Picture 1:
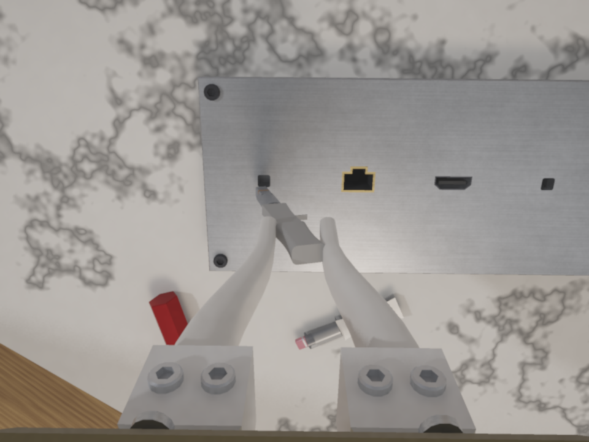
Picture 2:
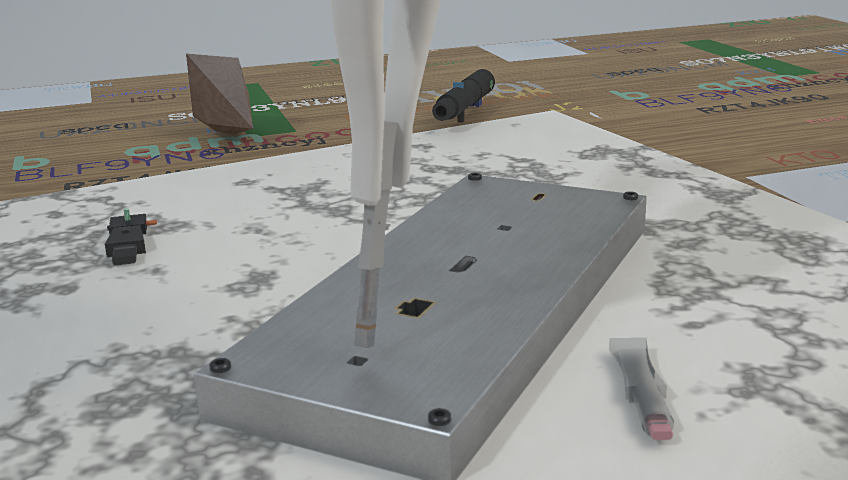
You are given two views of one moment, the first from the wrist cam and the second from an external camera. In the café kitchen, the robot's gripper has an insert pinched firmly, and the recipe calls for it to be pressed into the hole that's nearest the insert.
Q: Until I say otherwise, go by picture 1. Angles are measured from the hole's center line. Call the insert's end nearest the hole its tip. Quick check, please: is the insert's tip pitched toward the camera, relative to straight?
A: No
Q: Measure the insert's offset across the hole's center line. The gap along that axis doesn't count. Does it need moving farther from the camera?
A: No.
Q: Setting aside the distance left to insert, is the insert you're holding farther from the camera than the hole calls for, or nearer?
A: Farther
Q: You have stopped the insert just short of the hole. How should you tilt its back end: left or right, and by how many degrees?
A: Left, 15°
